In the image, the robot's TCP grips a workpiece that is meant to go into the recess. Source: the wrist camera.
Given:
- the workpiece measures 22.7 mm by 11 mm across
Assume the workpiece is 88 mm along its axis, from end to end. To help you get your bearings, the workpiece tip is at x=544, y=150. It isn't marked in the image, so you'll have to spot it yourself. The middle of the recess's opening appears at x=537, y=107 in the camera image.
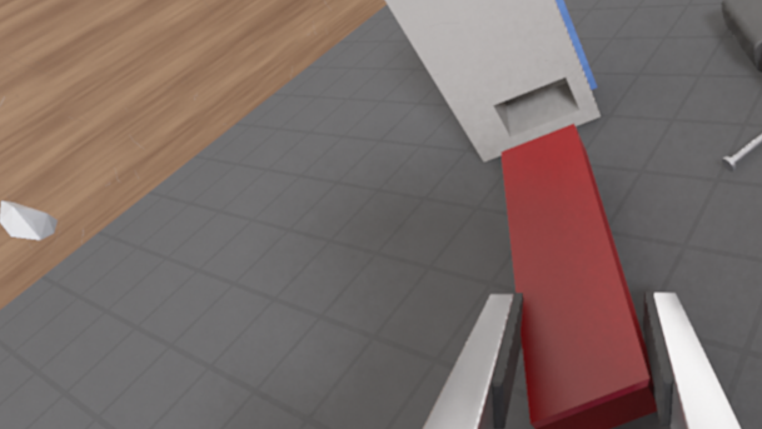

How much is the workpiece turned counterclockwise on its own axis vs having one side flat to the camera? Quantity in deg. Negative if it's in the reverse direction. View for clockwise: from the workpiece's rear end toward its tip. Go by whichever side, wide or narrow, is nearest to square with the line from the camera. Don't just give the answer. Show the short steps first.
Across its tip, its midline runs from x=511, y=163 to x=577, y=137
Square to the camera, that would run from x=508, y=157 to x=579, y=143
So it's rolled about 13° counterclockwise
Answer: 13
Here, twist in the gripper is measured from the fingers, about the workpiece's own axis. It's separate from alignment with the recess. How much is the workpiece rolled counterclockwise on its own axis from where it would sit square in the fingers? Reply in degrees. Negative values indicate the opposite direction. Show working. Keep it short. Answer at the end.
Across its tip, its midline runs from x=511, y=163 to x=577, y=137
Square in the fingers, that would run from x=508, y=153 to x=579, y=147
So it's rolled about 20° counterclockwise
Answer: 20
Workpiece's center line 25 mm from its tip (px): x=555, y=203
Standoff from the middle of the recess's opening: 24.4 mm
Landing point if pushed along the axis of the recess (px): x=535, y=108
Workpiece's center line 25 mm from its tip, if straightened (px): x=555, y=203
